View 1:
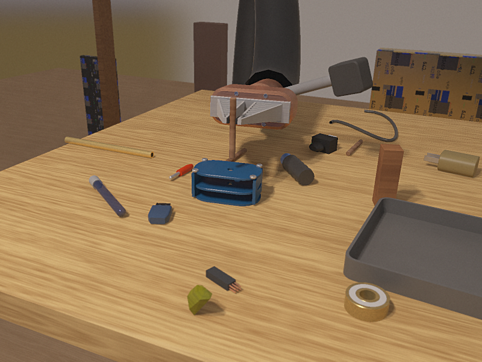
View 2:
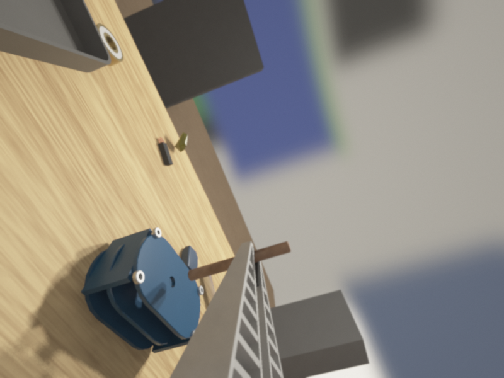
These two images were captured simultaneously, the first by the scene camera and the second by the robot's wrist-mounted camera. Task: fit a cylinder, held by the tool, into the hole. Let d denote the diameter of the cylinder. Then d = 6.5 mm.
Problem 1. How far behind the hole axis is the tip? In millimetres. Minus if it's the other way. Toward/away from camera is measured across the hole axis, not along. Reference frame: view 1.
0
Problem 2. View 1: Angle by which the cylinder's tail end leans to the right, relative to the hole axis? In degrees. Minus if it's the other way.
0
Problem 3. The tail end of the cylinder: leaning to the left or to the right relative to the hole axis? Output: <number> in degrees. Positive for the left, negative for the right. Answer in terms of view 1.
0
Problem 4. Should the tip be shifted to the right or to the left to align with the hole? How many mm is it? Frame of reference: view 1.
Left, 1 mm
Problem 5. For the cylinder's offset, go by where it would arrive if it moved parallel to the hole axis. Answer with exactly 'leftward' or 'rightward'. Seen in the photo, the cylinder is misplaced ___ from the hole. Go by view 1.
rightward
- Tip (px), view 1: [232, 157]
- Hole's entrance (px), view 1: [230, 169]
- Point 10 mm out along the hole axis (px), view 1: [230, 160]
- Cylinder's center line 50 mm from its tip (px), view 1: [233, 109]
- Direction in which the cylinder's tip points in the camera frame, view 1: [-0.03, 0.92, 0.39]
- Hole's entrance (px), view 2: [172, 281]
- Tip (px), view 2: [190, 275]
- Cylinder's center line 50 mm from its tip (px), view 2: [270, 252]
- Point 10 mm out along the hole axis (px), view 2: [187, 277]
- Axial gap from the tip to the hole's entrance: 13 mm
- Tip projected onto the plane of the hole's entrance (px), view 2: [170, 281]
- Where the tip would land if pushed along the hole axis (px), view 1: [231, 169]
